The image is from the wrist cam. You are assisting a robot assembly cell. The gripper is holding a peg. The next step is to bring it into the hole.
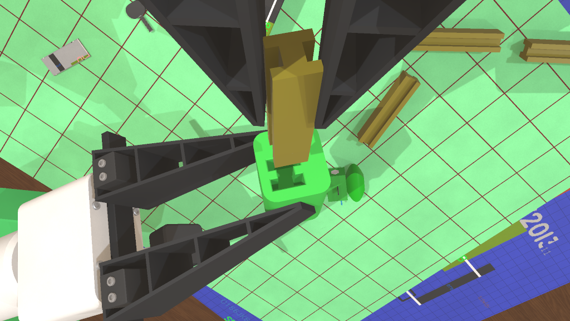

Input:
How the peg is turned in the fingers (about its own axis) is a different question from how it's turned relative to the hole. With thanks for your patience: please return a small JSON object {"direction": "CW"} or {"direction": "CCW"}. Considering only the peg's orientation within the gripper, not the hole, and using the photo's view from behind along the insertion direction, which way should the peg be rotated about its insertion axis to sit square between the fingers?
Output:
{"direction": "CW"}

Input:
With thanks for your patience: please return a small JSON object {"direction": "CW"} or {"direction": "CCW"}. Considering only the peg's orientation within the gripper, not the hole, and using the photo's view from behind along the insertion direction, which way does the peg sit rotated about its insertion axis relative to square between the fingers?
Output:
{"direction": "CCW"}

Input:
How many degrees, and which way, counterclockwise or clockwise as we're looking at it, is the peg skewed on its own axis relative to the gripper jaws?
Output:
15 degrees counterclockwise
